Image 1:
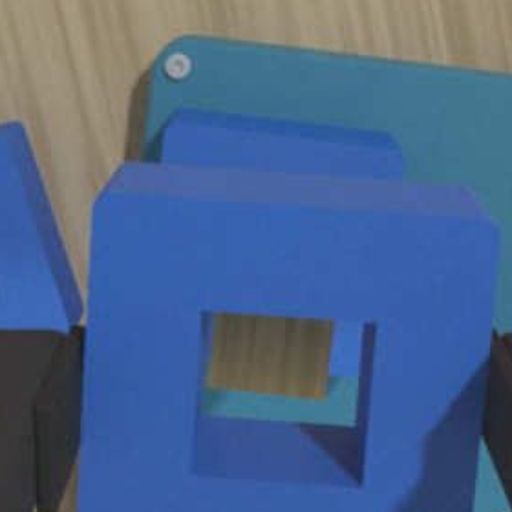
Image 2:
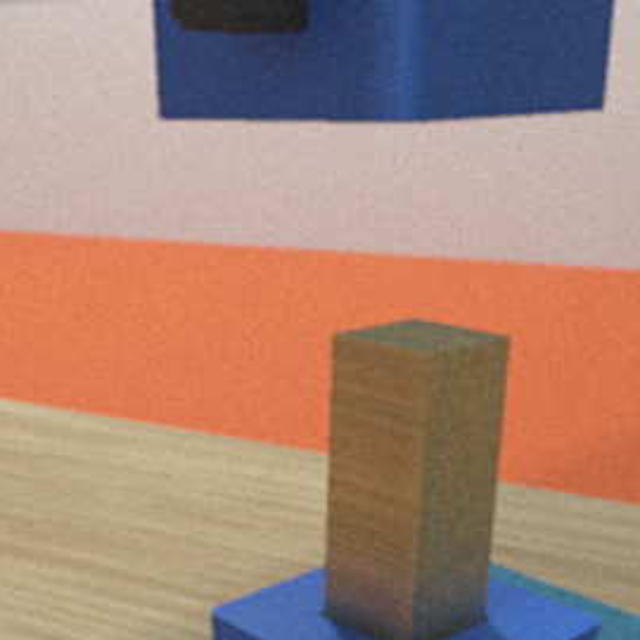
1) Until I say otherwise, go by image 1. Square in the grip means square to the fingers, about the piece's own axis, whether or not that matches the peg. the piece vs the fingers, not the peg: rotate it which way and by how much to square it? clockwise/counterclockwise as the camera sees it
counterclockwise, 4°
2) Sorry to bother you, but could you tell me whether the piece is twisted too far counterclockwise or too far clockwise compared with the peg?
Counterclockwise
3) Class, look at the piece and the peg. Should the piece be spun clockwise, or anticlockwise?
clockwise
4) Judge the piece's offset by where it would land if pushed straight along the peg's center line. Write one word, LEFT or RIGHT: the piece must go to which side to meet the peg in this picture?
LEFT
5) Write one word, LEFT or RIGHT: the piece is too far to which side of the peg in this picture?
RIGHT
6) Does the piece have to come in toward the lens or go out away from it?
out
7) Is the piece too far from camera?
No
